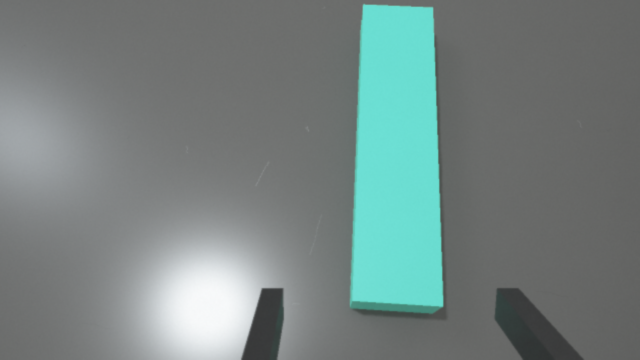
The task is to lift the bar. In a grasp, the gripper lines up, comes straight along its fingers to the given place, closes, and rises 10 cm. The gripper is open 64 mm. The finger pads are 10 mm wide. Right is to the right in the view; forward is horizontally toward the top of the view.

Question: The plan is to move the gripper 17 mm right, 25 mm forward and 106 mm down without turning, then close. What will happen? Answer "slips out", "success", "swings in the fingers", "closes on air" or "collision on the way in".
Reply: success
